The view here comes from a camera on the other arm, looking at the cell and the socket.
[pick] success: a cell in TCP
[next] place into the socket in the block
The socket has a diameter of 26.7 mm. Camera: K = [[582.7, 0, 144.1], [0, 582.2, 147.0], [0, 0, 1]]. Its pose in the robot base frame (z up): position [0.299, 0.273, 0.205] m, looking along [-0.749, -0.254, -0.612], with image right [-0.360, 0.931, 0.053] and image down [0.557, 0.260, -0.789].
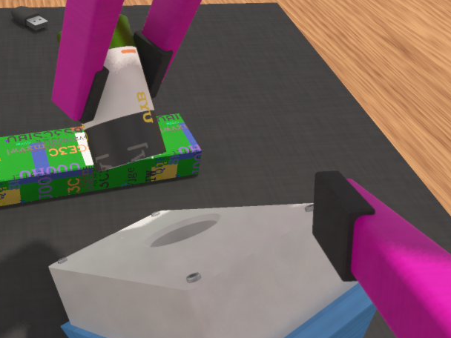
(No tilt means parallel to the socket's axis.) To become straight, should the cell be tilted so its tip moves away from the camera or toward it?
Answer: It should be tilted so its tip moves away from the camera.
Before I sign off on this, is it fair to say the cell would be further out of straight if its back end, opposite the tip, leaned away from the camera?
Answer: Yes
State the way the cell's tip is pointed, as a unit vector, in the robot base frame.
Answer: [0.45, 0.52, -0.73]
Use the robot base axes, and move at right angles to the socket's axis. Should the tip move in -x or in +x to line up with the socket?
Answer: -x
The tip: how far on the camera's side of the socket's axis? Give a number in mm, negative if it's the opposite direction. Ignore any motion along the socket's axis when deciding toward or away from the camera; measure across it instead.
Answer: +8.4
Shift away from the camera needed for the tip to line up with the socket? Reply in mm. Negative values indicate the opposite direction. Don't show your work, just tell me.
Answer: +8.4
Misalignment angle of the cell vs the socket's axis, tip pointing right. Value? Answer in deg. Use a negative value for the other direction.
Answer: -4
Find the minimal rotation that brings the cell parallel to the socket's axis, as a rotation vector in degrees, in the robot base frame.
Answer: [1, 5, 4]
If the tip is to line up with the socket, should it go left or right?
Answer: Right
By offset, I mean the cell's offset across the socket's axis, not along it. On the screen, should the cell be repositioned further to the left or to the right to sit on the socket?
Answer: It should be repositioned further to the right.
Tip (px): (131, 162)
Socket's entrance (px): (182, 229)
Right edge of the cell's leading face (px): (166, 152)
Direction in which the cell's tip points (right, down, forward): [0.28, 0.96, -0.02]
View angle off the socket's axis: 77 degrees
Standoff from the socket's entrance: 30.8 mm
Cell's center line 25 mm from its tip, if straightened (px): (106, 96)
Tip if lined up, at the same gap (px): (153, 152)
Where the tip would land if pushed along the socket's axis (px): (161, 243)
